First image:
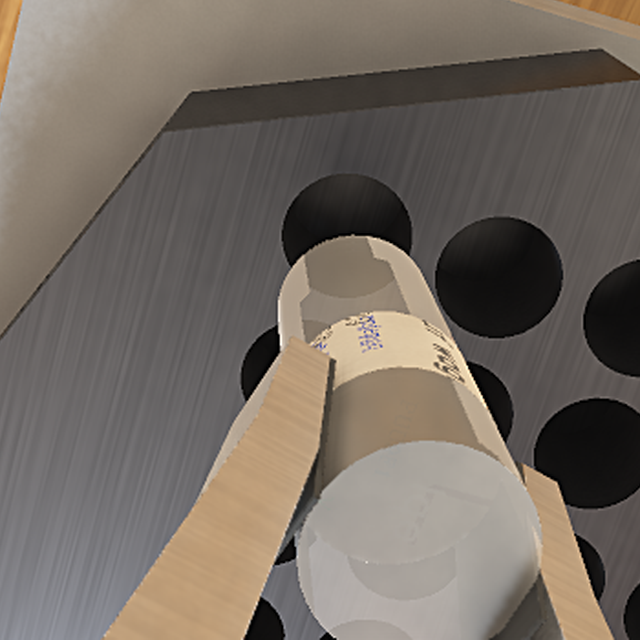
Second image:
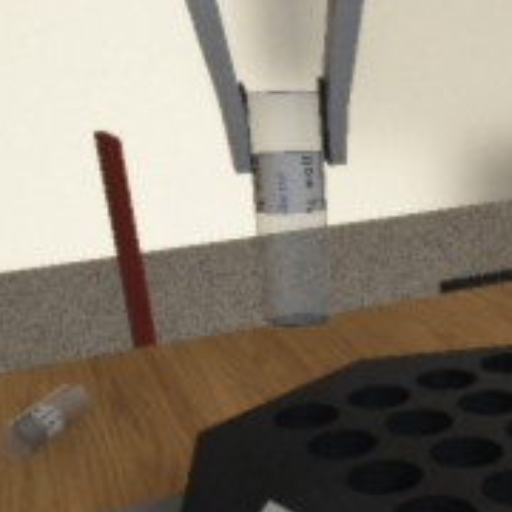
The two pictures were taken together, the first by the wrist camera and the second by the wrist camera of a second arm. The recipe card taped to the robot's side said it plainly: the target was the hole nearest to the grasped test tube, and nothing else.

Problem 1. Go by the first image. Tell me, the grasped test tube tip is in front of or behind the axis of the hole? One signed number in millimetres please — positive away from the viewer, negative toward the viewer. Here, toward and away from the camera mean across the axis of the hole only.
0.4
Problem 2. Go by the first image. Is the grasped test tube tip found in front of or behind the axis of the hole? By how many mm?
Behind, 0.4 mm
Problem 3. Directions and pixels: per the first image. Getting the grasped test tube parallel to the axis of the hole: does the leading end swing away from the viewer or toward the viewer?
Toward
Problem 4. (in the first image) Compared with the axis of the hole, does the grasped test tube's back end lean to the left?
No
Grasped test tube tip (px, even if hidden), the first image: (353, 306)
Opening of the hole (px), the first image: (347, 236)
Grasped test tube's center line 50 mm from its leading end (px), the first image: (389, 439)
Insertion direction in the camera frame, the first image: [-0.04, -0.27, 0.96]
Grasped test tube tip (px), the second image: (298, 319)
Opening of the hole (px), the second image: (306, 415)
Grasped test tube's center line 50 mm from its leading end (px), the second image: (288, 175)
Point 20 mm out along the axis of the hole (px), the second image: (300, 365)
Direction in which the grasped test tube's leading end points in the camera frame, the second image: [0.03, 0.94, 0.33]
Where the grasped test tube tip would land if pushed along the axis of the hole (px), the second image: (308, 415)
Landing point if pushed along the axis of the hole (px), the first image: (351, 238)
